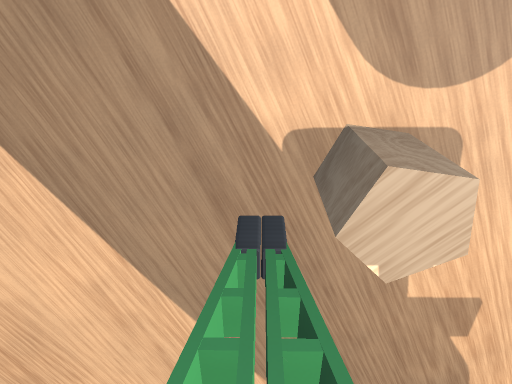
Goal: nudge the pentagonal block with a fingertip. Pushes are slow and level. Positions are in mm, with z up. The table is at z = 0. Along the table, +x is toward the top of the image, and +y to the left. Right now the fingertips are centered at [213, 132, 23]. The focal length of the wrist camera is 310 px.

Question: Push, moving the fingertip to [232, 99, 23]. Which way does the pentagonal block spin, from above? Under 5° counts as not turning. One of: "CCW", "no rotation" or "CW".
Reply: CW

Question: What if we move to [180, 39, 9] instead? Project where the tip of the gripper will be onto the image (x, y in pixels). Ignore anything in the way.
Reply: [467, 275]

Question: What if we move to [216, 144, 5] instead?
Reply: [232, 197]

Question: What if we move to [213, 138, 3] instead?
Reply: [247, 202]

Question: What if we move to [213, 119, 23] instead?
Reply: [296, 230]
